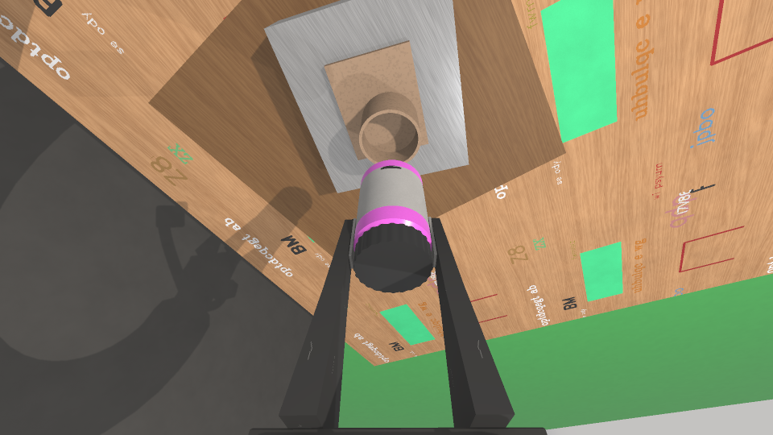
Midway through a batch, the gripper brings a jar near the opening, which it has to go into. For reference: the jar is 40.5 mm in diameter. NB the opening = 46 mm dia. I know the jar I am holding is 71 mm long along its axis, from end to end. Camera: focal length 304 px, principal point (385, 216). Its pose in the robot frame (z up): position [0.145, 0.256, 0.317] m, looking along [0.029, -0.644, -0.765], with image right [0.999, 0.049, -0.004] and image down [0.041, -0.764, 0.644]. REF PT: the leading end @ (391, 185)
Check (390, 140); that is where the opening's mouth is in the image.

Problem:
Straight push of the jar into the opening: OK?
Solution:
Yes. It's lined up and straight, so guide it straight in.
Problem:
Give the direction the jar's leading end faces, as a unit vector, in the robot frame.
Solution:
[0.00, 0.00, -1.00]
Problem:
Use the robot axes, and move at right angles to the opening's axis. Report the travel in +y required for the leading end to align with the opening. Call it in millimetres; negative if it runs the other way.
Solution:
1.1
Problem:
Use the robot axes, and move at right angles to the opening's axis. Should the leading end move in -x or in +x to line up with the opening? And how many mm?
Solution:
-x, 0.6 mm
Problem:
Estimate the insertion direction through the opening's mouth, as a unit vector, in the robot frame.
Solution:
[0.00, 0.00, -1.00]
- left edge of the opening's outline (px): (362, 141)
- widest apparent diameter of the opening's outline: 56 px
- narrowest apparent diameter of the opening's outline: 52 px
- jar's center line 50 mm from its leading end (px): (392, 238)
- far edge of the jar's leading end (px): (391, 207)
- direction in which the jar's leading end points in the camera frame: [0.00, -0.64, 0.76]
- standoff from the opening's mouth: 63.2 mm
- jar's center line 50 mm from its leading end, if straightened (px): (392, 238)
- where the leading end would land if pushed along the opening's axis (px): (390, 141)
